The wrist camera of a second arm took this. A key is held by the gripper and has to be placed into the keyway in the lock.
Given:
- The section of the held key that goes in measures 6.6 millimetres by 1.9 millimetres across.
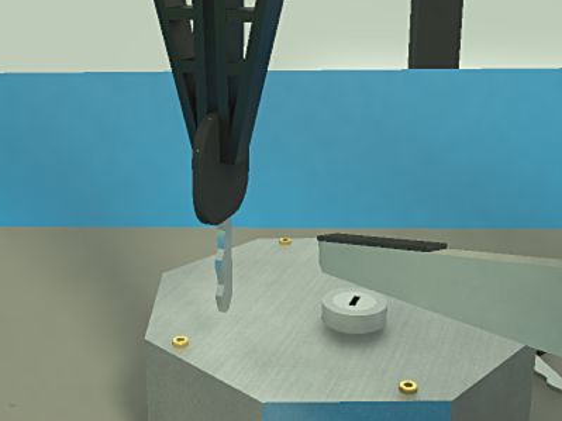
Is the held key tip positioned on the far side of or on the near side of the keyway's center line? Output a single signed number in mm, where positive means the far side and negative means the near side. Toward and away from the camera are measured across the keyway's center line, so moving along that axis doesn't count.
-24.5
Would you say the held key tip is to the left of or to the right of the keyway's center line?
Left
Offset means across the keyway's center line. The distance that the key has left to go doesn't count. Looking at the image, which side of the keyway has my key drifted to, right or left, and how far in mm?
Left, 35.9 mm
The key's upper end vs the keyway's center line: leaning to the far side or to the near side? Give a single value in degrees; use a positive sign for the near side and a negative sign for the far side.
0.1
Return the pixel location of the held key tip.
(223, 310)
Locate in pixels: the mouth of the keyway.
(354, 300)
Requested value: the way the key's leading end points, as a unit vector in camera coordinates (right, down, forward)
[-0.01, 0.96, 0.27]
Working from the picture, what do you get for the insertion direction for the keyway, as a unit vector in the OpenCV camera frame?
[0.00, 0.96, 0.26]
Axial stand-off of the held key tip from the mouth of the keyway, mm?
8.2 mm
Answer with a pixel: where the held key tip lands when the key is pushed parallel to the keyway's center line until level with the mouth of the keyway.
(224, 338)
